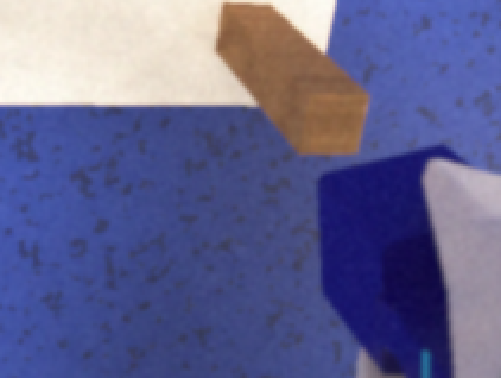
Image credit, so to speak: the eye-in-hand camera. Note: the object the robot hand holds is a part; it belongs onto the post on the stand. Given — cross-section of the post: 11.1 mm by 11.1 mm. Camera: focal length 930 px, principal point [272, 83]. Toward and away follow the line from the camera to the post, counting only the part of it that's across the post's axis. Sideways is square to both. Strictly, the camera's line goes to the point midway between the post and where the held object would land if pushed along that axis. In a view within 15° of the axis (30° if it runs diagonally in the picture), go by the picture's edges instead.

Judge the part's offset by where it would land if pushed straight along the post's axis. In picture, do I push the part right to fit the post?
Yes
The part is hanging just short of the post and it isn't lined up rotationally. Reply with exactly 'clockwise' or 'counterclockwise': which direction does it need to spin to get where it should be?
clockwise
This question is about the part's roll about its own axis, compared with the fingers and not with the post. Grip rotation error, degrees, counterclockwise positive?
+20°
